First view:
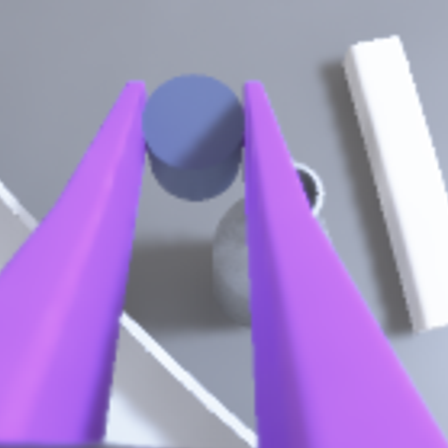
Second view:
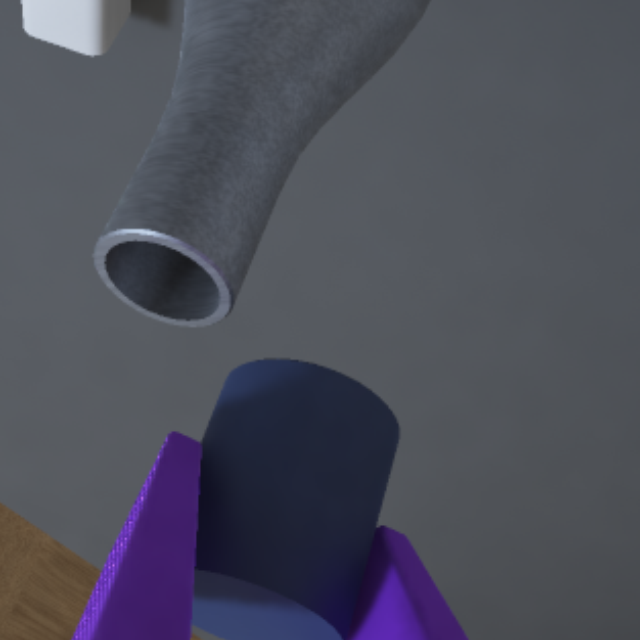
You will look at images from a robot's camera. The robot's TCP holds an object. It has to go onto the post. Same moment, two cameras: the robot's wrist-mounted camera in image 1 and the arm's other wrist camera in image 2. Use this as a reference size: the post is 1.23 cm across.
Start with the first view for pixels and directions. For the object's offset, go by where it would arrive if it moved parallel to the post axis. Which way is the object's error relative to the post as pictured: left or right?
Left
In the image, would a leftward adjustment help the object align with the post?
No
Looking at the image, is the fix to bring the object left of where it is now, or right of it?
The fix is to bring it right.
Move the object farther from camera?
No
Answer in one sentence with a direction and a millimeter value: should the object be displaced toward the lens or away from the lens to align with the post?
It should be displaced 4.0 mm toward the lens.
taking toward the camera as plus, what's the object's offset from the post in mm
-4.0 mm
